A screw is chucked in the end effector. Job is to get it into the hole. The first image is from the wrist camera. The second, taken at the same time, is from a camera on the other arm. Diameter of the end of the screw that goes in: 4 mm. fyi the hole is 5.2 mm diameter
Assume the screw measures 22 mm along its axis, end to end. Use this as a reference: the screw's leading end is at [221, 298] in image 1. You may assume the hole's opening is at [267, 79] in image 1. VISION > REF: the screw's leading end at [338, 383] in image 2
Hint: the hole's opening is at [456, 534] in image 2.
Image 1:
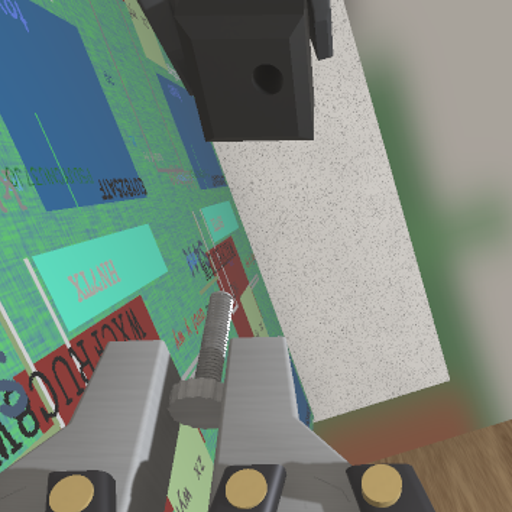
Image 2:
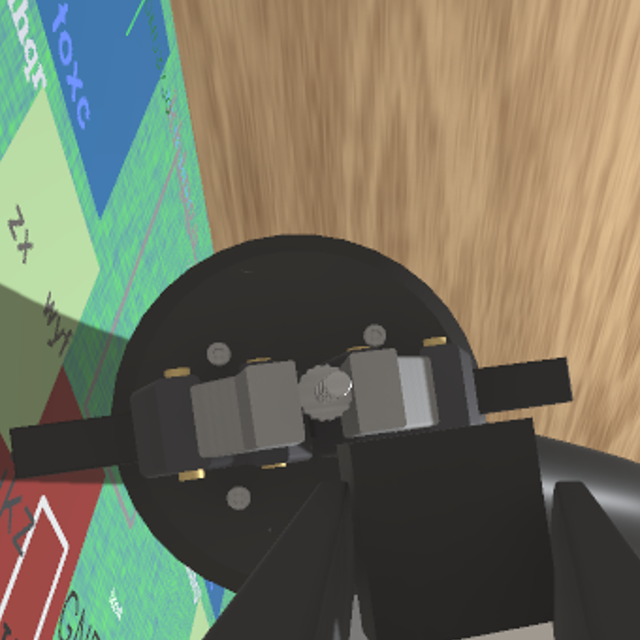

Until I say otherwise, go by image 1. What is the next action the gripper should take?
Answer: Shift the screw 2.7 mm right and 23.4 mm toward the camera. Then guide it straight in.
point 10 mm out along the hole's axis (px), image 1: [263, 114]
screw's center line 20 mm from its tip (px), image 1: [203, 402]
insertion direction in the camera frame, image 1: [-0.04, -0.81, 0.59]
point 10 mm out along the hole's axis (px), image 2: [440, 527]
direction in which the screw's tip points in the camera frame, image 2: [0.24, -0.05, -0.97]
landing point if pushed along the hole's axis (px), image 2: [361, 366]
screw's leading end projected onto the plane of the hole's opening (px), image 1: [237, 189]
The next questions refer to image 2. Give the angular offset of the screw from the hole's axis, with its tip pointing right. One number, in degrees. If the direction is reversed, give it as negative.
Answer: 1.3
